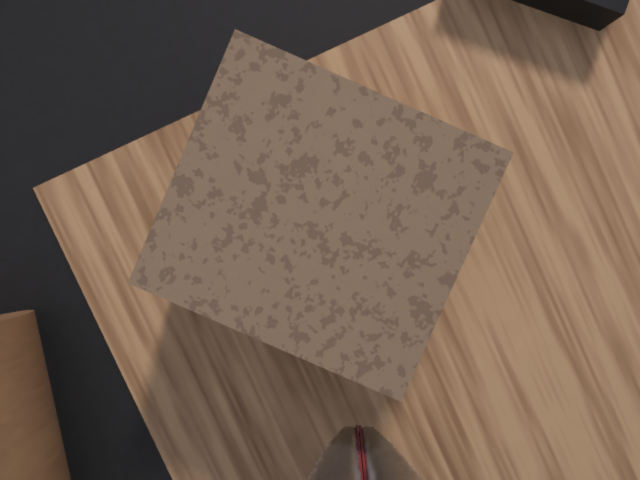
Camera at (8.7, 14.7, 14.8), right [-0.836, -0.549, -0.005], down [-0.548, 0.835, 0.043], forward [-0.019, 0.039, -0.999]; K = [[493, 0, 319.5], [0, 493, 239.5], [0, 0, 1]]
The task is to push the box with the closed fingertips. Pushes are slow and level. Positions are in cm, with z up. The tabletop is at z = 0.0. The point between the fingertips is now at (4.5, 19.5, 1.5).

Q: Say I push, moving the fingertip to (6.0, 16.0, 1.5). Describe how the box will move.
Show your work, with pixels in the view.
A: The push goes from (357, 451) to (382, 314).
In the view, it goes mostly up.
The center of mass is at (319, 218).
The push's line passes right of the center of mass.
Pushing up, right of the center of mass, turns it counterclockwise.
Answer: It slides, and turns counterclockwise by about 20° (seen from above).

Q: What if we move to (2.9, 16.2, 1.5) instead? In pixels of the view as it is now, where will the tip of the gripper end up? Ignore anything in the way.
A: (472, 381)
